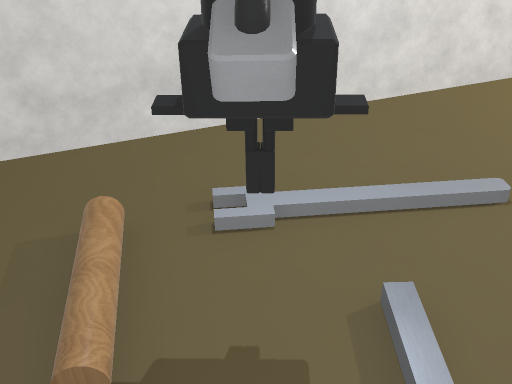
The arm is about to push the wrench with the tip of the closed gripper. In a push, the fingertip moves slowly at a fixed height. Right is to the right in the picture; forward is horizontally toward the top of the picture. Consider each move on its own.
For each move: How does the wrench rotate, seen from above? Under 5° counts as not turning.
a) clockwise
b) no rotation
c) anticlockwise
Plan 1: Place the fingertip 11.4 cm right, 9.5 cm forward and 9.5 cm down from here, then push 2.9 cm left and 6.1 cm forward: c
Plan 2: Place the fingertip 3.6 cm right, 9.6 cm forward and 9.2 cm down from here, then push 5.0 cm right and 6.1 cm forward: a
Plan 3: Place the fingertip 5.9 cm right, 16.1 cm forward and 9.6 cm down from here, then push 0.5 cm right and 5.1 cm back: c
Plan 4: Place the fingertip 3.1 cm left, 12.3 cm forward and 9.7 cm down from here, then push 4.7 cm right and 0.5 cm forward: b
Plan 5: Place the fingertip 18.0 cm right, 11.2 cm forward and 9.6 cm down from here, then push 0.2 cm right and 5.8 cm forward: c
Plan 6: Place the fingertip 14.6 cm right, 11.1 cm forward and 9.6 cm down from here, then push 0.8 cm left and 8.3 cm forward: c
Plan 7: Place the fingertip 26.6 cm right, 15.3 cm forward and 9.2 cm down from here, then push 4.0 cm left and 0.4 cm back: b
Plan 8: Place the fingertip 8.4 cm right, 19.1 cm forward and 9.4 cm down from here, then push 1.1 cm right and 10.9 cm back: a
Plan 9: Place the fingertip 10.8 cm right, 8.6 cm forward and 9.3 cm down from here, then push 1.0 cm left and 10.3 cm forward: c
